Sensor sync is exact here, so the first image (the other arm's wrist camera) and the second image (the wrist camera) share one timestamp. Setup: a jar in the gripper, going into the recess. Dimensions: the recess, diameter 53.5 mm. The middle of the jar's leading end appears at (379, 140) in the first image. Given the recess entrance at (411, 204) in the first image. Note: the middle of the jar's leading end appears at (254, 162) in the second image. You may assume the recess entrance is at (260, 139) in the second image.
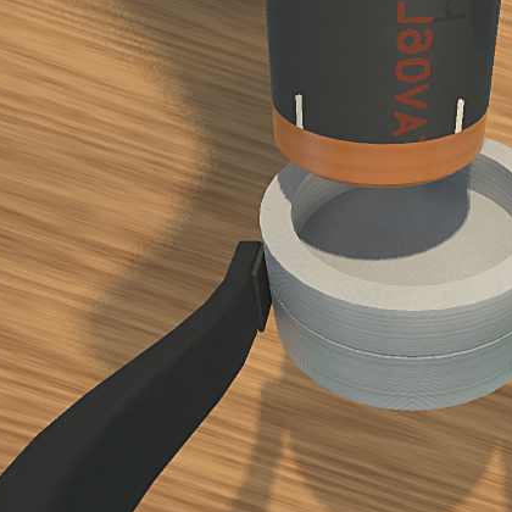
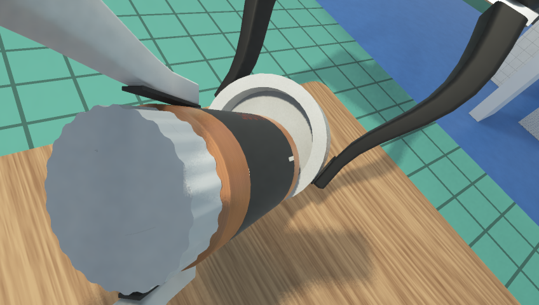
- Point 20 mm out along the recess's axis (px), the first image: (411, 125)
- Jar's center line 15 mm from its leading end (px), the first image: (380, 75)
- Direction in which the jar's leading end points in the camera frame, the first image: [-0.02, 0.81, 0.59]
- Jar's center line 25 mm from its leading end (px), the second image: (230, 168)
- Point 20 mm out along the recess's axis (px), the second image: (248, 138)
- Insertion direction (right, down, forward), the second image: [0.26, -0.03, 0.97]
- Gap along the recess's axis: 11.1 mm
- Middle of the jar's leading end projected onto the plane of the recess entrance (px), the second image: (260, 161)
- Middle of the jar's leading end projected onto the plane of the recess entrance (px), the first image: (380, 181)
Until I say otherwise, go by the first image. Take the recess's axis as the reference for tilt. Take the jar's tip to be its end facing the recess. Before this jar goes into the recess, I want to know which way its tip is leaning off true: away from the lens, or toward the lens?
Toward the lens
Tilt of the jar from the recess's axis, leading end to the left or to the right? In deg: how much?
2° left
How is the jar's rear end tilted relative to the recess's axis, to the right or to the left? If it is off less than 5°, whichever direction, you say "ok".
ok
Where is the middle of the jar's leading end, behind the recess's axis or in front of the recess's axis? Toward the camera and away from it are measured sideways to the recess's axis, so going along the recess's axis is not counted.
Behind
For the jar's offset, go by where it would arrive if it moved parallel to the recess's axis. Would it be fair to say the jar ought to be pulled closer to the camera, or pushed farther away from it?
pulled
